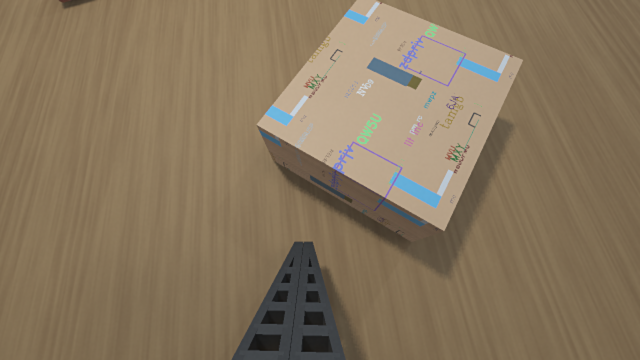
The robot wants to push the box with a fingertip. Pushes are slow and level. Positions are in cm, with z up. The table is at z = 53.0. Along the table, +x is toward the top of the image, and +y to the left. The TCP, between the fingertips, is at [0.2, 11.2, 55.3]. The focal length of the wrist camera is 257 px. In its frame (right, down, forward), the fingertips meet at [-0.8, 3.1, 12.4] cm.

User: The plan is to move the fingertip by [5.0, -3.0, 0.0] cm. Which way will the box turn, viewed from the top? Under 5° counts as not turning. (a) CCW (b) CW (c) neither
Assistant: c

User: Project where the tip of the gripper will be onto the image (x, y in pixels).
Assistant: [361, 151]

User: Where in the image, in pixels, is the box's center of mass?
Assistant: [385, 115]

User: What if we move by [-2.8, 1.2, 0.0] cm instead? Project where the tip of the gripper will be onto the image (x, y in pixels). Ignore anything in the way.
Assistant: [276, 309]

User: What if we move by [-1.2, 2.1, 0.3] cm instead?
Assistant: [256, 271]
